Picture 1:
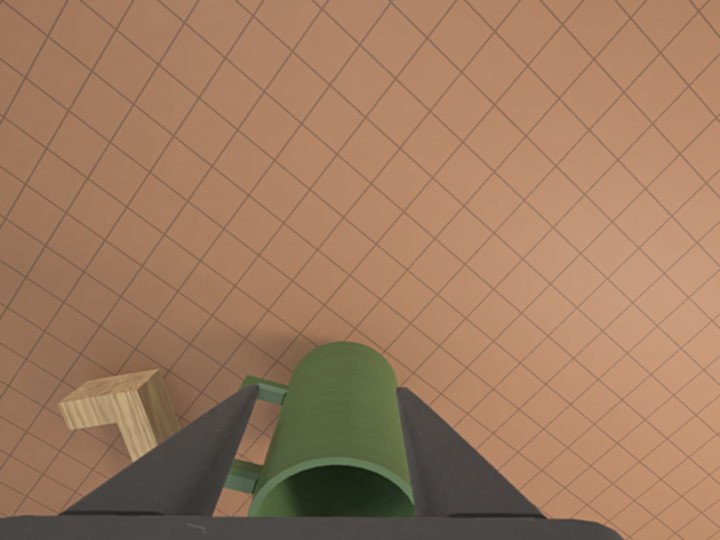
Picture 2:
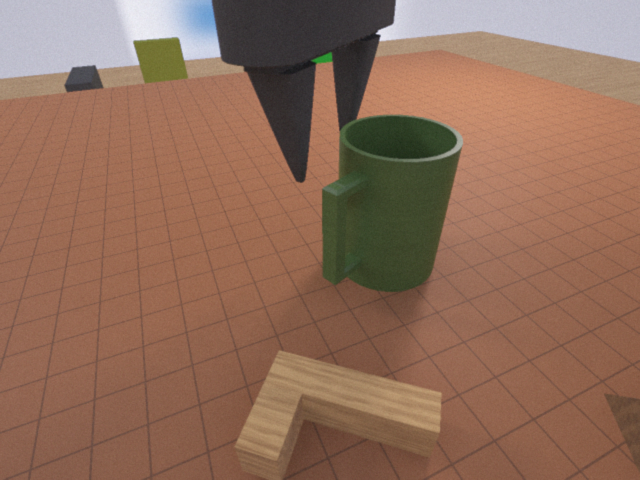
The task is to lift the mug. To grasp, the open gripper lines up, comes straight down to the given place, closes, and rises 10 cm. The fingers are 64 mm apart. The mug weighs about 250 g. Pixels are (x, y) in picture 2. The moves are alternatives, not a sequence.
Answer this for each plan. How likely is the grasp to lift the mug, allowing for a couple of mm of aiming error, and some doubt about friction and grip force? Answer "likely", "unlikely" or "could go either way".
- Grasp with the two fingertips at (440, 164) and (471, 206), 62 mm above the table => unlikely
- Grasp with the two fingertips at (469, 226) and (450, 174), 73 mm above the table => unlikely
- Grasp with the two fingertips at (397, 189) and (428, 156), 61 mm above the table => likely
